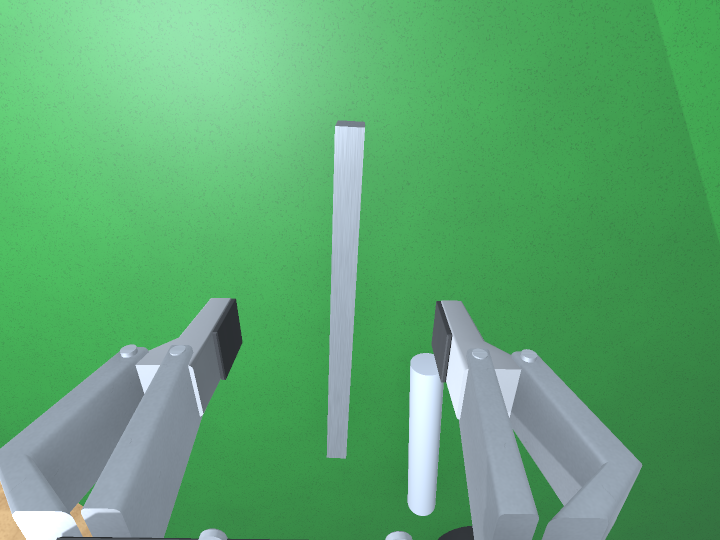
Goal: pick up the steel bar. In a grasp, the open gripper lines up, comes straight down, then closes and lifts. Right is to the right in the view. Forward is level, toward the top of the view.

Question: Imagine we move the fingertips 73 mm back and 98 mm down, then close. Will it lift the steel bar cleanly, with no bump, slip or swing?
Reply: No.

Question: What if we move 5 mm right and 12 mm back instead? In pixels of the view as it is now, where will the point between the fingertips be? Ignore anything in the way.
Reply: (349, 346)

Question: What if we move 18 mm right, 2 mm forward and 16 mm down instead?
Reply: (379, 297)
